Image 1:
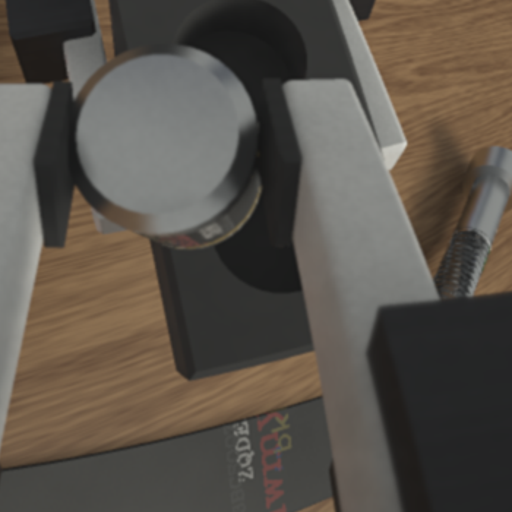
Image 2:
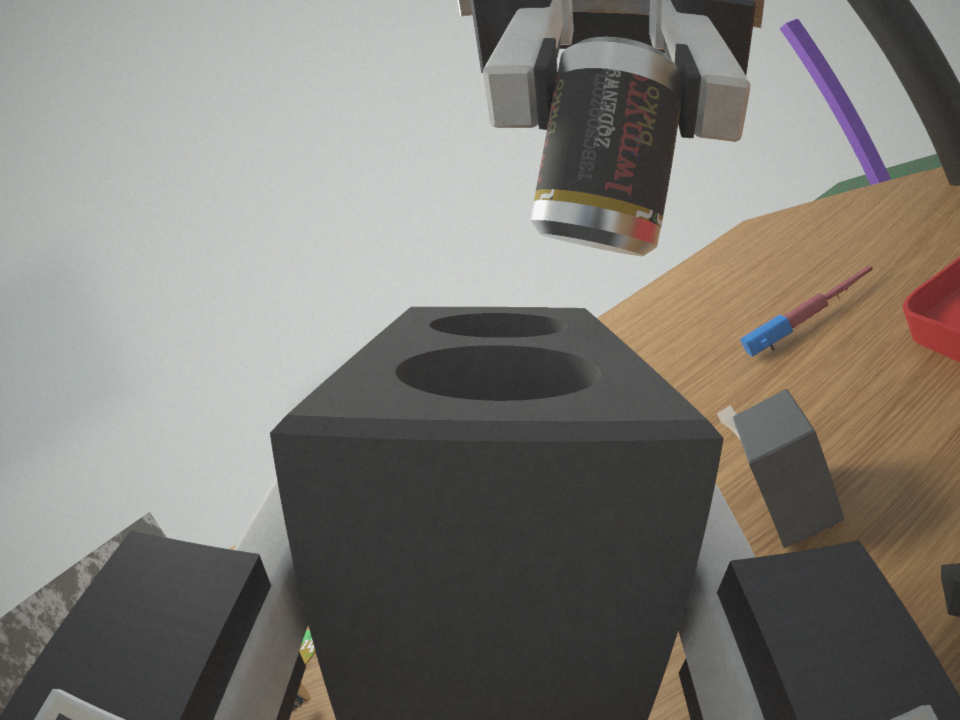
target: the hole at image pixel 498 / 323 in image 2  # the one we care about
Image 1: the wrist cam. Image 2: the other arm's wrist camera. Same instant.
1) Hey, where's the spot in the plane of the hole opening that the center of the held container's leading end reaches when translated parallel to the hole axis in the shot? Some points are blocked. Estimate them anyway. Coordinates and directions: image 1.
(186, 198)
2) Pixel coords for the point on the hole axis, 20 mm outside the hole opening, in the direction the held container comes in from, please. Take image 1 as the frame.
(306, 197)
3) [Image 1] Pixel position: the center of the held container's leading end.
(191, 179)
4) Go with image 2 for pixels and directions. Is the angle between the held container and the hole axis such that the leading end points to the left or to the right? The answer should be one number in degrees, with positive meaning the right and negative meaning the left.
-10
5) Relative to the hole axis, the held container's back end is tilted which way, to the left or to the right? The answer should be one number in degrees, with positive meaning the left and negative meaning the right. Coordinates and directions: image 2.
-10
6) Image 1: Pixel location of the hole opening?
(282, 220)
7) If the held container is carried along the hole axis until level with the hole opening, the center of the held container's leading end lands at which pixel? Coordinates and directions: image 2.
(588, 332)
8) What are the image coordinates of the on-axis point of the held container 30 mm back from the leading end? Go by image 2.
(619, 83)
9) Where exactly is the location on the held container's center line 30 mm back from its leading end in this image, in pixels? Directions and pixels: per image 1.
(162, 141)
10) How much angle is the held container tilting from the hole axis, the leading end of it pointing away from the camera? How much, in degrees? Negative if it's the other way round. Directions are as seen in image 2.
-3
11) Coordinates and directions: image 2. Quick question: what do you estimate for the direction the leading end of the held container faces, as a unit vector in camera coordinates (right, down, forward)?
[-0.18, 0.96, 0.21]
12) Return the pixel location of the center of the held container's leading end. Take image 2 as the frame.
(591, 244)
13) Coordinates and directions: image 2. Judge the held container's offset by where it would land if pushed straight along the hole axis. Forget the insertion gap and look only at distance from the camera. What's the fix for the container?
Move it away from the camera.
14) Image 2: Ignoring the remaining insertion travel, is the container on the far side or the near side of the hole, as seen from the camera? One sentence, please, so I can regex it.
It is on the near side.
